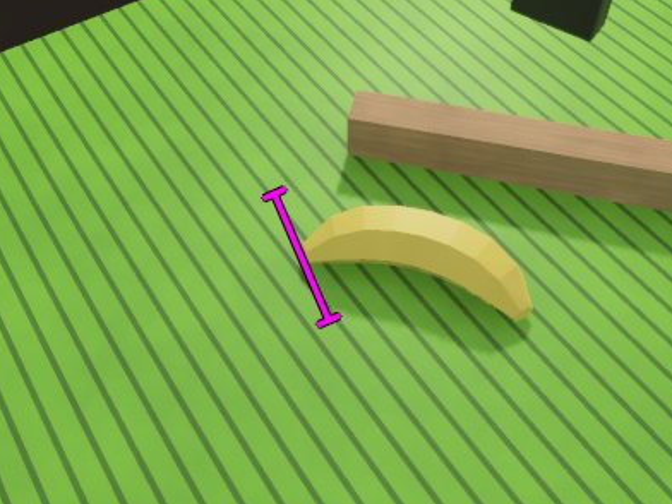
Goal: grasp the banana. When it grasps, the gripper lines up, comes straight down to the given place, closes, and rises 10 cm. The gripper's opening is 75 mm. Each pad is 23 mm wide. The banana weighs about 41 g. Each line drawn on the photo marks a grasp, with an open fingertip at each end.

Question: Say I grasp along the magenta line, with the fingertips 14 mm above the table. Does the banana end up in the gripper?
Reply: No.
